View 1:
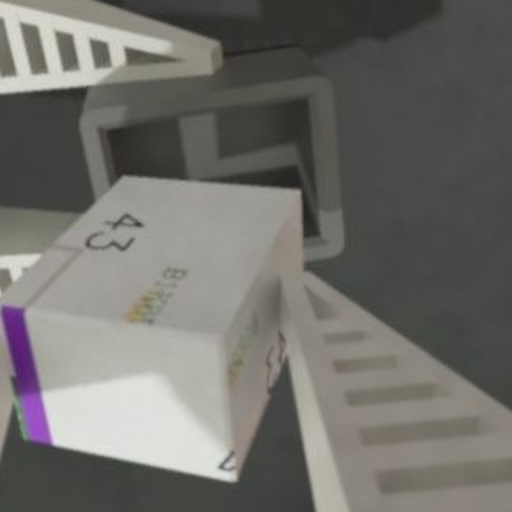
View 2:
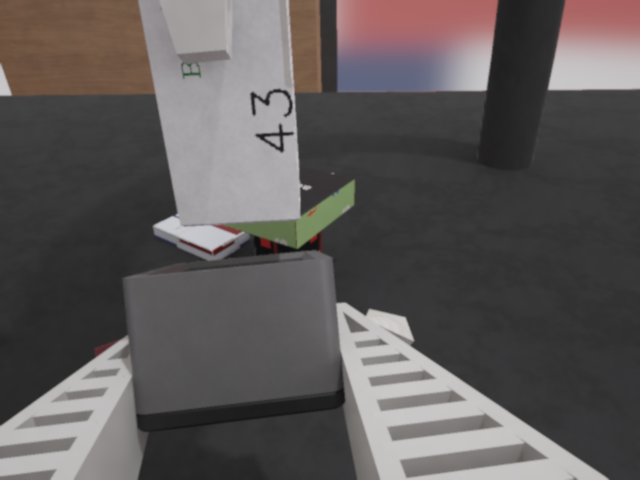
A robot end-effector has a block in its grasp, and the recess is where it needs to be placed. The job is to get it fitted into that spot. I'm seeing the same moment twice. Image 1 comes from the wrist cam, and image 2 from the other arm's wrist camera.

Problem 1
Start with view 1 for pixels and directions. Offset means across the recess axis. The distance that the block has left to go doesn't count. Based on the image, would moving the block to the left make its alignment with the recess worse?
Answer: Yes

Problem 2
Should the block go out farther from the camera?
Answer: No

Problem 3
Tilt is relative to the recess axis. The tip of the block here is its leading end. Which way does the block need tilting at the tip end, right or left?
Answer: Left

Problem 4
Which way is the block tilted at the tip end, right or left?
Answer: Right

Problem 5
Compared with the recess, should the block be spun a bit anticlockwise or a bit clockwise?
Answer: anticlockwise

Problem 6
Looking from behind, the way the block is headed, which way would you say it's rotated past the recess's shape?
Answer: Clockwise.
